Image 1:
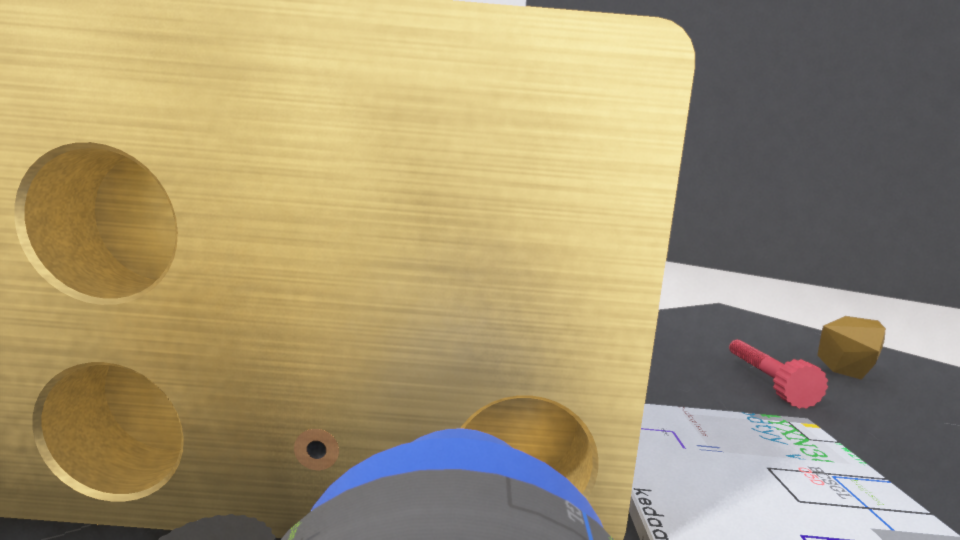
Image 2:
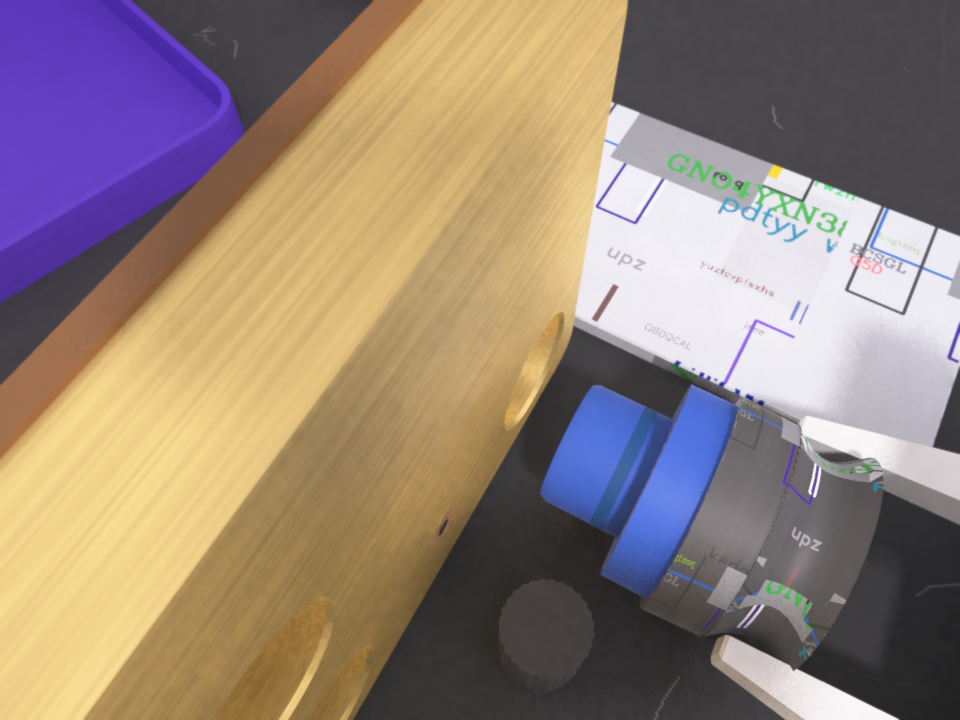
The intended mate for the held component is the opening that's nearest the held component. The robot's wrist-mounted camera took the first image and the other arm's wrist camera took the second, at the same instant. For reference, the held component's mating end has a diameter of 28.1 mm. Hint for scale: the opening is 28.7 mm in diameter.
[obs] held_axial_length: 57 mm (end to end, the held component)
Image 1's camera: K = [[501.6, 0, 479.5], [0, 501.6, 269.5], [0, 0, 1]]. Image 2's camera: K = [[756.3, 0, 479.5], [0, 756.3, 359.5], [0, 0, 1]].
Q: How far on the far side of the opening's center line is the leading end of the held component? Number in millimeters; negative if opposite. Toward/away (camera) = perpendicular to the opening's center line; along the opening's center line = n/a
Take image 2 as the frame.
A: -6.8
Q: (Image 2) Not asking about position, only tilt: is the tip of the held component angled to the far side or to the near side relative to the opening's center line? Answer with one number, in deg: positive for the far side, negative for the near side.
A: -1
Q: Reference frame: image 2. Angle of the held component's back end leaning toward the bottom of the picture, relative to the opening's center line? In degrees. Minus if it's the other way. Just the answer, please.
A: 0
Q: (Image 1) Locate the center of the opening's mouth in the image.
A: x=523, y=465
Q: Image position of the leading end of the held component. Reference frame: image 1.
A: x=459, y=497
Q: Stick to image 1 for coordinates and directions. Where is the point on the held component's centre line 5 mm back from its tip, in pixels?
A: x=457, y=517
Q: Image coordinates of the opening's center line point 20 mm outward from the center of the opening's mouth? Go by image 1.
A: x=533, y=533
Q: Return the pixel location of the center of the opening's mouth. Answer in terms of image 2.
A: x=535, y=371
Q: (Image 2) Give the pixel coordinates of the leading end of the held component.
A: x=567, y=440
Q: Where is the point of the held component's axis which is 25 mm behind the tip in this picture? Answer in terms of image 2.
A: x=673, y=492
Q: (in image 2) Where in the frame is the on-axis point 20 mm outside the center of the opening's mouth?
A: x=613, y=408
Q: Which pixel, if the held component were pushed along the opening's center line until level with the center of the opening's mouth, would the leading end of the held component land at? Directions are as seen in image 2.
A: x=509, y=411
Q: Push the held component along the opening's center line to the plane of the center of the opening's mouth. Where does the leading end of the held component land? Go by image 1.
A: x=462, y=453
